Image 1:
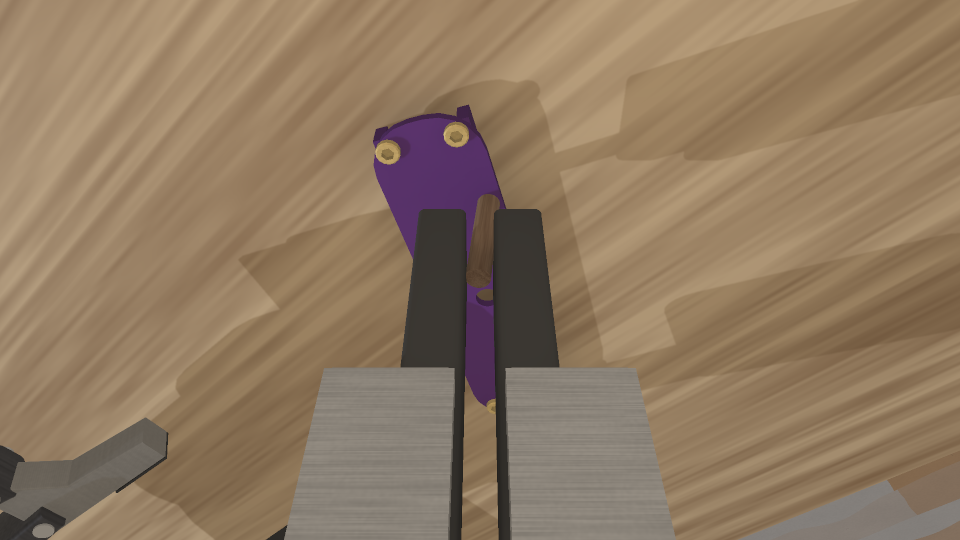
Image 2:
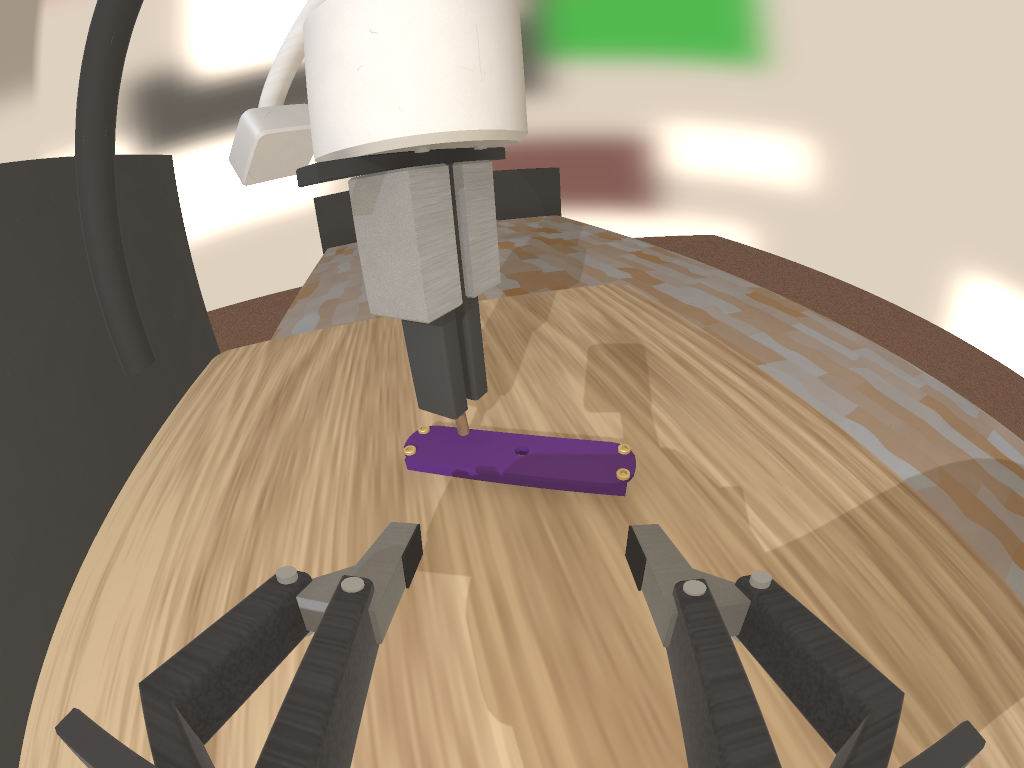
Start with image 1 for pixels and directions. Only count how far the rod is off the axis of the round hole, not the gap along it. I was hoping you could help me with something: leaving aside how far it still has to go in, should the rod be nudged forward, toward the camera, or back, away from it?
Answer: back
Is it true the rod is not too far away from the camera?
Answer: Yes
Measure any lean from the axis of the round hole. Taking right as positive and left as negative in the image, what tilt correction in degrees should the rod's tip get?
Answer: -5°
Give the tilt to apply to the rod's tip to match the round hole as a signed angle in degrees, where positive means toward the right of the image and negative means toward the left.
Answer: -5°
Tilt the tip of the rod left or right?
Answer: Left
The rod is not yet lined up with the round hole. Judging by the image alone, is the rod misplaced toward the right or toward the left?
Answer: Toward the right
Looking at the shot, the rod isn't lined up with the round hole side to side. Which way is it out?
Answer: Right
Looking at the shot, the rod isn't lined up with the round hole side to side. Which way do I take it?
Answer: Left
